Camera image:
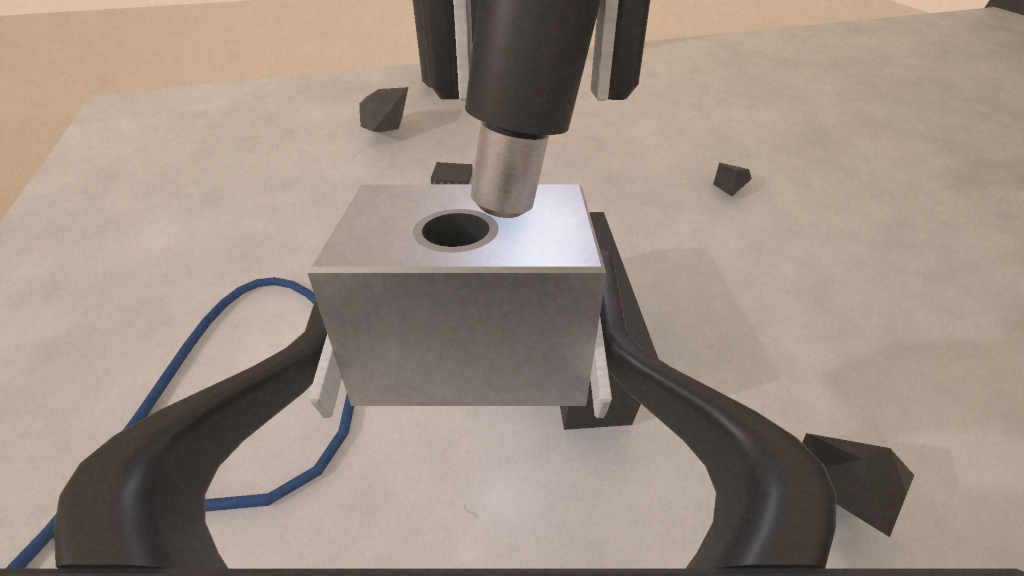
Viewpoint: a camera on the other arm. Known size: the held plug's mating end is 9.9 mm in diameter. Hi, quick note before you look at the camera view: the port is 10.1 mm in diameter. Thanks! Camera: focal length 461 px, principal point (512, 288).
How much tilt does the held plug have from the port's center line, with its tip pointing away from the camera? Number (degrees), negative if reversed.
-2

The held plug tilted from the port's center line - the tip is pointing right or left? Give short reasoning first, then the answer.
Tip at (500, 207)
20 mm back along its center line: (525, 71)
If it were straight, that would be at (498, 70)
The difference has a component of 28.3 px right
At about 7.53 px/mm, that's 28.3 / 7.53 = 3.8 mm
Its tail end leans asin(3.8 / 20) = 11° that way, so its tip points left
Answer: Left

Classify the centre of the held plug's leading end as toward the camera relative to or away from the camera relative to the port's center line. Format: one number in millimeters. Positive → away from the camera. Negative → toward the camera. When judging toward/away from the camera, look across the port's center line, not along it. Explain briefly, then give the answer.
Tip at (500, 207), port at (455, 229)
Gap along the axis ≈ 1.1 mm
Pushed straight in, it lands at (500, 214)
Its miss has a component of 13.4 px away from the camera
Scale that way ≈ 3.17 px/mm
Offset = 13.4 / 3.17 = 4.2 mm
Answer: 4.2
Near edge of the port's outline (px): (455, 247)
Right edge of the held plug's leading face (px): (521, 210)
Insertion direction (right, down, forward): [0.00, 0.80, 0.61]
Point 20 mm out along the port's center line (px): (444, 88)
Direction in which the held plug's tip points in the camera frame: [-0.18, 0.82, 0.55]
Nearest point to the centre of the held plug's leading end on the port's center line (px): (455, 222)
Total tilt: 11°
